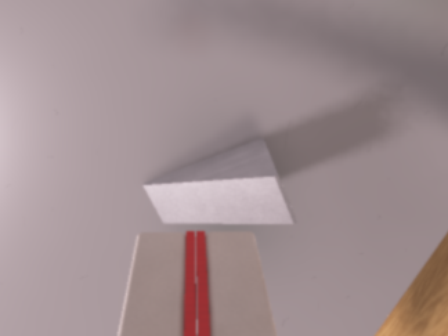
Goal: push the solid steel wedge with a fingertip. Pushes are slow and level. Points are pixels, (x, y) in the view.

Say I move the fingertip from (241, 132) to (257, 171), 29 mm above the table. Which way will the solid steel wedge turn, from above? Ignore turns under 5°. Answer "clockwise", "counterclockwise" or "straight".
clockwise

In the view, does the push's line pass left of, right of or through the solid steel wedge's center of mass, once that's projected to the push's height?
Right of it

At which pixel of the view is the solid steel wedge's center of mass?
(231, 187)
